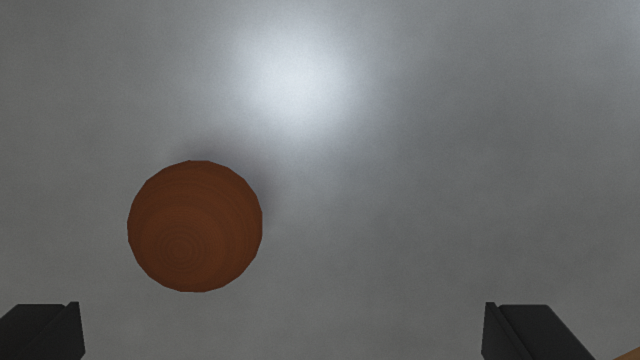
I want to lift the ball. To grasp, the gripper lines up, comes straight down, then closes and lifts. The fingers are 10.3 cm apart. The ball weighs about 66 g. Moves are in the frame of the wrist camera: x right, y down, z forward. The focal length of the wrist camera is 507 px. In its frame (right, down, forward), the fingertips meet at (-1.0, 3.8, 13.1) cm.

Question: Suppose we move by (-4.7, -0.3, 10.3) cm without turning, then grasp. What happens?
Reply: It's held firmly, and lifts cleanly.

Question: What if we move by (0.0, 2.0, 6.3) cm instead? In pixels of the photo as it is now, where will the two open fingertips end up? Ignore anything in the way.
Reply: (160, 331) and (429, 331)

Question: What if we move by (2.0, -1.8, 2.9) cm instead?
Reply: (190, 244) and (518, 244)

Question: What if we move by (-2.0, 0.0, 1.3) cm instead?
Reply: (33, 314) and (398, 314)

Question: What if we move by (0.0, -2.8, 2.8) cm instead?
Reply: (124, 212) and (454, 212)

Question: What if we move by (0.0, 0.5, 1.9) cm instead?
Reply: (113, 324) and (461, 324)

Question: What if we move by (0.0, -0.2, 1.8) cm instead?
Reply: (111, 303) and (462, 303)
